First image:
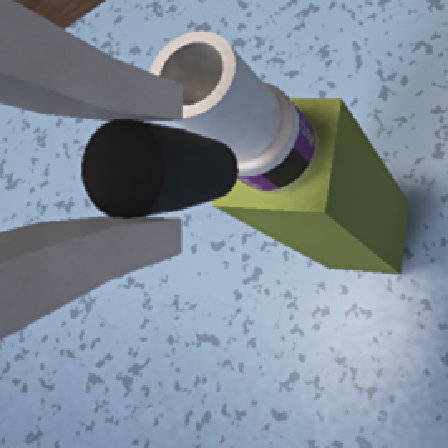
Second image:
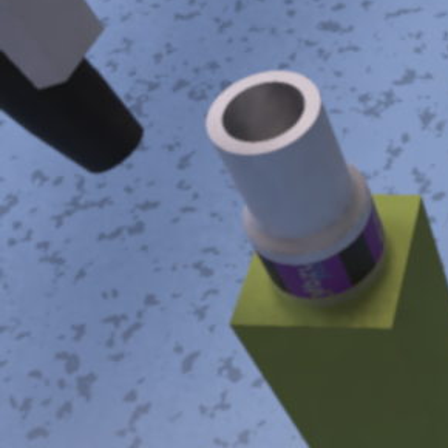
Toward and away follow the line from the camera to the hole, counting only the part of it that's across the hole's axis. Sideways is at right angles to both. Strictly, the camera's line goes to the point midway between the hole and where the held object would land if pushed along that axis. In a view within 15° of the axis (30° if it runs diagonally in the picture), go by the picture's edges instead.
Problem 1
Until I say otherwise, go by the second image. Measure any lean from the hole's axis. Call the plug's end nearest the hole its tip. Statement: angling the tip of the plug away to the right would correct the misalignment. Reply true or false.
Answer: false
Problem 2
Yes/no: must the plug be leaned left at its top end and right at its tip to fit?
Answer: no
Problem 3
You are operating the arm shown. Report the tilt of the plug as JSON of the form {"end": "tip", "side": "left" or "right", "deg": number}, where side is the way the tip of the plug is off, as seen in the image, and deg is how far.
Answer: {"end": "tip", "side": "right", "deg": 14}
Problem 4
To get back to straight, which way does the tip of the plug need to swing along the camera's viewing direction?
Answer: Away from the camera
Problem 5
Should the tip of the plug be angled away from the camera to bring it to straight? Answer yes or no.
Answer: yes
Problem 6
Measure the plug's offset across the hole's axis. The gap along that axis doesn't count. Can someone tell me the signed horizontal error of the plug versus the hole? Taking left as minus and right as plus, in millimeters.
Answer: -27.9 mm
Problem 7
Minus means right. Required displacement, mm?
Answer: -27.9 mm
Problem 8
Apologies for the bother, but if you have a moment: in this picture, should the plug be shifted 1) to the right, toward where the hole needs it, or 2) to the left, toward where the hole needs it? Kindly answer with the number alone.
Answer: 1
